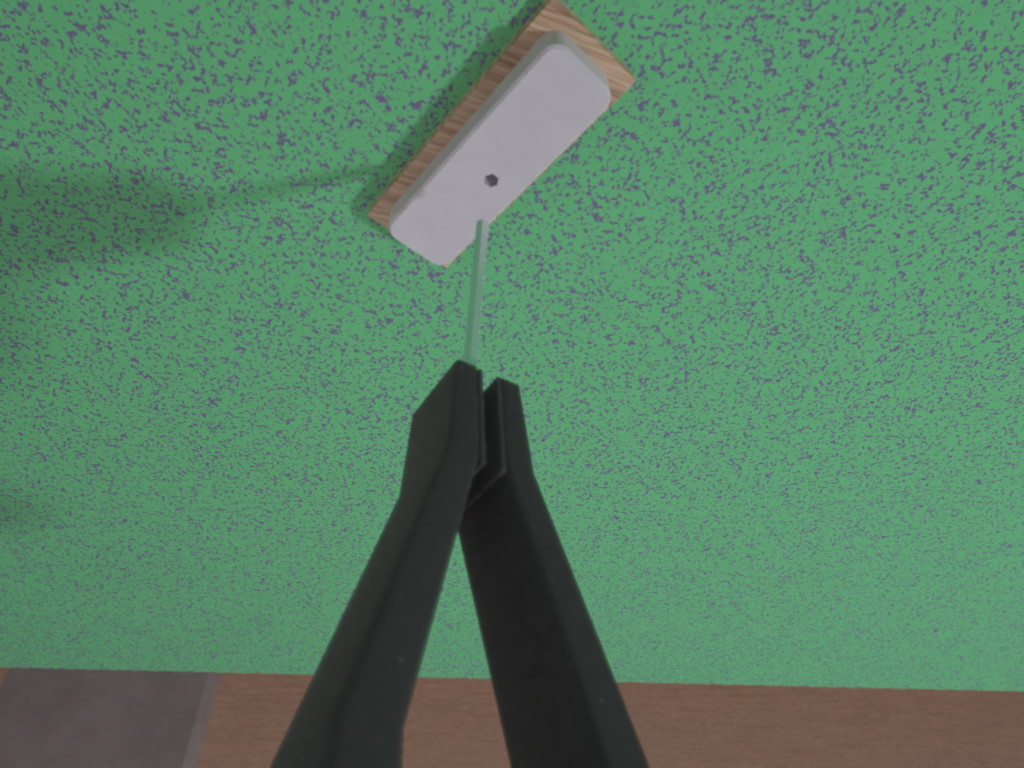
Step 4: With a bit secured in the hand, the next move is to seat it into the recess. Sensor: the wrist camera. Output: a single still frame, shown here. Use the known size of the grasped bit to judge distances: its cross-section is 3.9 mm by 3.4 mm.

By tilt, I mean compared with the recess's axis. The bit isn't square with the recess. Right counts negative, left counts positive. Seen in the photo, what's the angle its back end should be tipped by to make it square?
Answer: -2.5°

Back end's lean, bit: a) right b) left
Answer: b
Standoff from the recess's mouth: 18.5 mm

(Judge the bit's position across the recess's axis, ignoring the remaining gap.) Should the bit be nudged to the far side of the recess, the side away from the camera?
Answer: No

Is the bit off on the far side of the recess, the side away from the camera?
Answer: Yes
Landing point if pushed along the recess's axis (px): (483, 187)
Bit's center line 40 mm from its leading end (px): (472, 337)
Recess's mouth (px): (491, 180)

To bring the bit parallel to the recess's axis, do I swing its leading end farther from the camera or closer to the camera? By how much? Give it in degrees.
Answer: Farther, 8.7°

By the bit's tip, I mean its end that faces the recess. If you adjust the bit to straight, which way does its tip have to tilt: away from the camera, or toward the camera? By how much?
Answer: Away from the camera, 8.7 degrees

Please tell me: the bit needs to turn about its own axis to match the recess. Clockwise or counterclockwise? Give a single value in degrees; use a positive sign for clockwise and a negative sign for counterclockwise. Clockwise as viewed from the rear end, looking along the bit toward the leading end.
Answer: 8.1
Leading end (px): (482, 223)
